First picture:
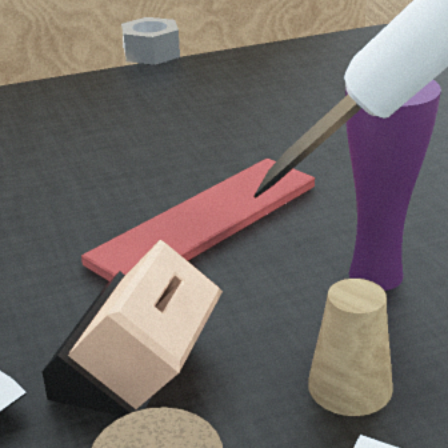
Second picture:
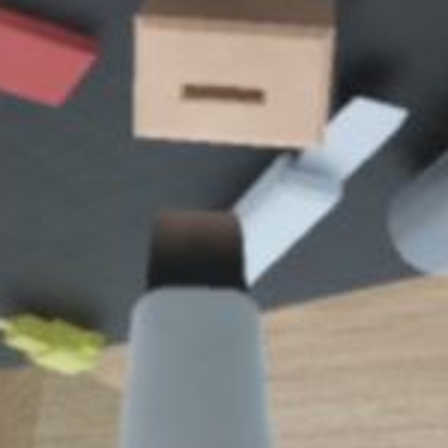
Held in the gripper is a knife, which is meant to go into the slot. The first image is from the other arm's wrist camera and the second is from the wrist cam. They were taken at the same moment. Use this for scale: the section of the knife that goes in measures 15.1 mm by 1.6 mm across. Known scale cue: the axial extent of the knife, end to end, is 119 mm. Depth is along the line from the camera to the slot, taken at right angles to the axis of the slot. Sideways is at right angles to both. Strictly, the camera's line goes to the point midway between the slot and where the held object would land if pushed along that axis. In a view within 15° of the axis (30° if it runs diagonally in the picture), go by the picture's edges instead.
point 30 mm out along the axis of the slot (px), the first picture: (228, 235)
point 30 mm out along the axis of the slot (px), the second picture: (210, 150)
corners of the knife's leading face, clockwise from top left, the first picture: (268, 169), (270, 171), (255, 198), (253, 196)
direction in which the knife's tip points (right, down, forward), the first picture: [-0.58, 0.49, 0.64]
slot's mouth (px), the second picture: (223, 94)
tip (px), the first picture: (262, 183)

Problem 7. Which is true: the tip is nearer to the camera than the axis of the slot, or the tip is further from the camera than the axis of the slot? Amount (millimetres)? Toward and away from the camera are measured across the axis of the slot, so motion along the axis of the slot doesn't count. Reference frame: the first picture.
0.1 mm nearer
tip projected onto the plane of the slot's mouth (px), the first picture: (160, 283)

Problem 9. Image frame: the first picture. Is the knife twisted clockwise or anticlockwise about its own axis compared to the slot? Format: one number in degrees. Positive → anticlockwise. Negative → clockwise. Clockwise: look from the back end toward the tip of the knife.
1

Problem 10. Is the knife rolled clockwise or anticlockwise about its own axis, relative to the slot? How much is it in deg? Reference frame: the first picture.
1° anticlockwise

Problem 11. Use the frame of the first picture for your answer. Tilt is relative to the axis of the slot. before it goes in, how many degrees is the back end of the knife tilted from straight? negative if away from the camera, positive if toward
+5°
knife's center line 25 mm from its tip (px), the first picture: (323, 128)
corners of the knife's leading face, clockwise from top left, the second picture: (159, 210), (235, 211), (235, 216), (159, 214)
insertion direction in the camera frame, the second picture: [0.09, -0.40, 0.91]
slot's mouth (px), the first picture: (169, 292)
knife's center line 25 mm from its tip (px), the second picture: (196, 279)

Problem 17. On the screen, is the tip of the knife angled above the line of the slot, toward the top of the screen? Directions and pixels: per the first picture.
Yes

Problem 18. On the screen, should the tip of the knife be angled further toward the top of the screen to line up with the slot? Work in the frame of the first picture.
No
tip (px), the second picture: (197, 213)
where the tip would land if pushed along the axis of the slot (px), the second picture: (220, 110)
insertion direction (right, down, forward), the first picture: [-0.59, 0.56, 0.58]
